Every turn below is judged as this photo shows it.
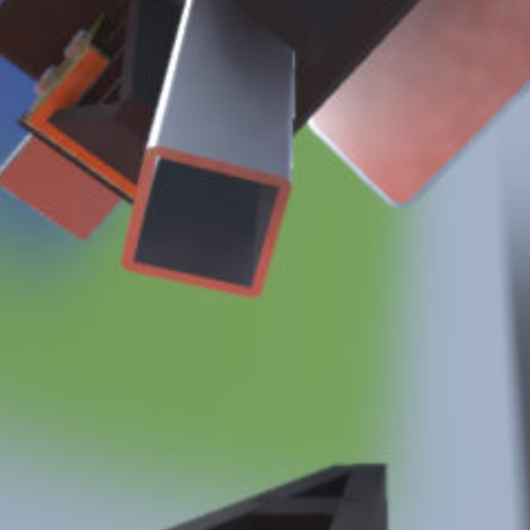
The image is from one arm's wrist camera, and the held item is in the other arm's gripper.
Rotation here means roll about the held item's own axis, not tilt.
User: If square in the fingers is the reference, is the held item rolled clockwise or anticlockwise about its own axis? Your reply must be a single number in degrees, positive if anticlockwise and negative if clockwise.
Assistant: 25
